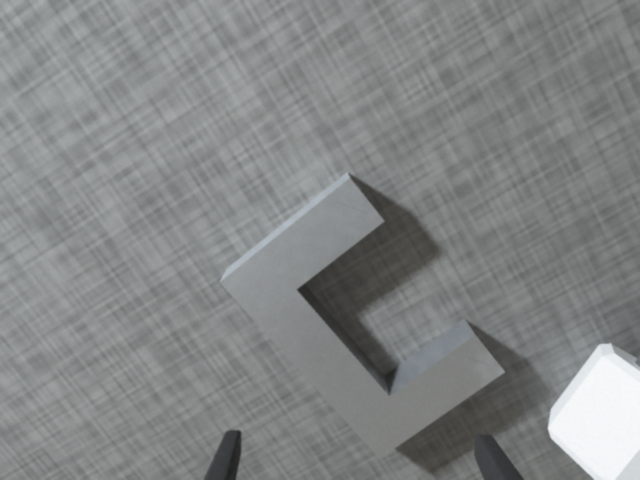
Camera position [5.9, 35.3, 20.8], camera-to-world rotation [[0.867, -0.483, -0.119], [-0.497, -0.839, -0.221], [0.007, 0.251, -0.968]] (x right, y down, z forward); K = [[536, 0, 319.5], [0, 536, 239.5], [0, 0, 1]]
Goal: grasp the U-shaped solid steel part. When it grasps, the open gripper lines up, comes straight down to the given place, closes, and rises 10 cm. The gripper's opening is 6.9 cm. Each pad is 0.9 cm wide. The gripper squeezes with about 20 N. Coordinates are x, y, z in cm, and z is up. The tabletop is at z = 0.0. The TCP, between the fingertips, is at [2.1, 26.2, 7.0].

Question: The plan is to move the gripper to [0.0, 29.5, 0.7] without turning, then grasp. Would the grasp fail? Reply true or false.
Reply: true

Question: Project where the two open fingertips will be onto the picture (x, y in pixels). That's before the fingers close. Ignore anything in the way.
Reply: [172, 305] and [345, 308]

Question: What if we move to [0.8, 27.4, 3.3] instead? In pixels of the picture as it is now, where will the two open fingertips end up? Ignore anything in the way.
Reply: [205, 368] and [397, 372]

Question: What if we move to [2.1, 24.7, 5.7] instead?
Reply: [270, 450] and [483, 454]
